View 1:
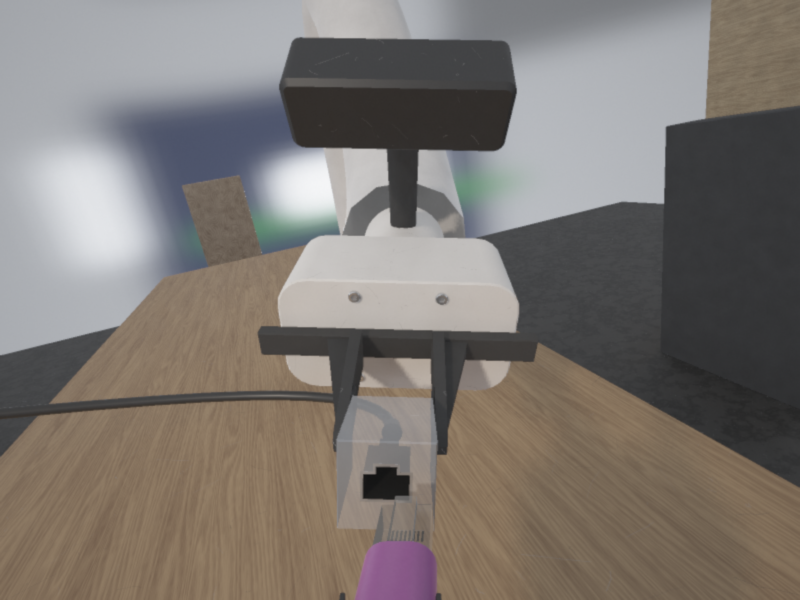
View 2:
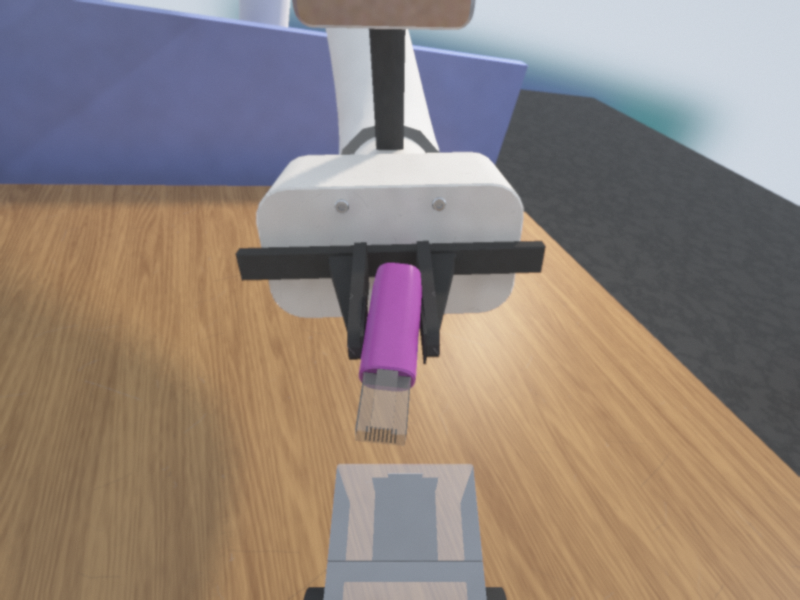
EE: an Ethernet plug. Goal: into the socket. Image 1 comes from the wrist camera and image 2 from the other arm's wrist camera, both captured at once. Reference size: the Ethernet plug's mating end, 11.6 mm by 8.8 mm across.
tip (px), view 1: (407, 516)
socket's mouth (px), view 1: (386, 487)
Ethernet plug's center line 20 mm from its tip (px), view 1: (398, 585)
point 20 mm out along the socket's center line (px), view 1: (380, 542)
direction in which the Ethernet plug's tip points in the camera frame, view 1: [0.09, -0.16, 0.98]
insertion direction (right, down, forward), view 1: [0.02, -0.16, 0.99]
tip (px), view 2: (380, 438)
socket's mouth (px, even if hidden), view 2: (405, 484)
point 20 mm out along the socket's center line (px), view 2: (405, 398)
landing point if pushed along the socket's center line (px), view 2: (378, 485)
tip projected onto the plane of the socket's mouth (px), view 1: (408, 490)
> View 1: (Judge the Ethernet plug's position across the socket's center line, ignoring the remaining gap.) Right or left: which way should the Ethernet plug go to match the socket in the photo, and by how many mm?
Left, 5.7 mm
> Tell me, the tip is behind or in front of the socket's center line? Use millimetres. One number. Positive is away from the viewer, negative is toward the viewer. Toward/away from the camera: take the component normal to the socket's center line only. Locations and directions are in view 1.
0.5
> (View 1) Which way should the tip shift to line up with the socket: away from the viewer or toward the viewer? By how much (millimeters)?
toward, 0.5 mm
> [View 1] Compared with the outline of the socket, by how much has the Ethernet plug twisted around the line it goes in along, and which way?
Anticlockwise, 5°.
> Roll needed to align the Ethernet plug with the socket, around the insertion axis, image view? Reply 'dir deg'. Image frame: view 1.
cw 5
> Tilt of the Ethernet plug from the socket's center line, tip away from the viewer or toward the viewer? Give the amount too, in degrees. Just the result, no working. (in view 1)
0 deg
